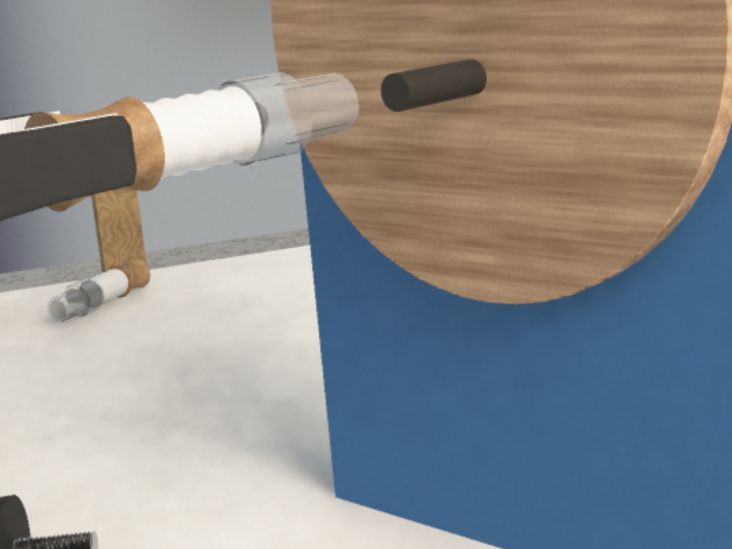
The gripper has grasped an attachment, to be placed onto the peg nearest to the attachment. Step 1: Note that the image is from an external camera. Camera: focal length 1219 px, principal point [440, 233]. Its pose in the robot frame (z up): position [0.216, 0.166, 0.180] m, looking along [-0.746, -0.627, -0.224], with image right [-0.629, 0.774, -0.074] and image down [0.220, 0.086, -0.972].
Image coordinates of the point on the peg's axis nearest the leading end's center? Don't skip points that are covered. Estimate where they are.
[318, 108]

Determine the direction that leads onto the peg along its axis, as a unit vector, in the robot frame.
[-1.00, 0.00, 0.00]

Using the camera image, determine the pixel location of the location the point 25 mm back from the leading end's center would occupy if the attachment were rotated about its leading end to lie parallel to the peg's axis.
[259, 118]

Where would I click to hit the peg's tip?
[395, 92]

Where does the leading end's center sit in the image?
[339, 102]

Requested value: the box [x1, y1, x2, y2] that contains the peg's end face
[380, 73, 409, 111]

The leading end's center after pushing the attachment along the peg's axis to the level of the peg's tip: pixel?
[415, 87]

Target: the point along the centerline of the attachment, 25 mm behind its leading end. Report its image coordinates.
[254, 120]

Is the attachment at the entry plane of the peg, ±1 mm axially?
No

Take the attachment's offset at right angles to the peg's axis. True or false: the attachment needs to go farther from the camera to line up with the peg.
True

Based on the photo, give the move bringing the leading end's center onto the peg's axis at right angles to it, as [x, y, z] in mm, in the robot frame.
[0.0, -6.9, -1.5]

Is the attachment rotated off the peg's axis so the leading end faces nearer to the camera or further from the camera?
Nearer

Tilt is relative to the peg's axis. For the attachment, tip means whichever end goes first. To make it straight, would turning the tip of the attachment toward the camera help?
No
